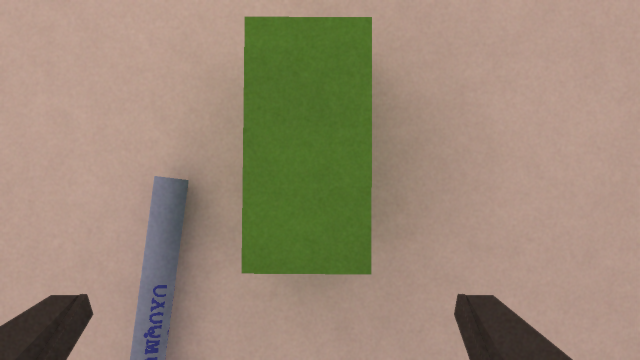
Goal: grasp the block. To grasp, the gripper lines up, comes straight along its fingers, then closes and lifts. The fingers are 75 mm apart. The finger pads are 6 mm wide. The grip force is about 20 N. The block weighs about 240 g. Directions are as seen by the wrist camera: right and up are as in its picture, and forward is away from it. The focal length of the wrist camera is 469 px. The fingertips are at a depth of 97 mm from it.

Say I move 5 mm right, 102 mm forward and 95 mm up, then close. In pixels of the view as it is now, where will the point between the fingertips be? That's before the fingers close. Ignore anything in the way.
[308, 15]

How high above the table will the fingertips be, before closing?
38 mm

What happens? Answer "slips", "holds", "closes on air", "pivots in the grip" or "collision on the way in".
holds
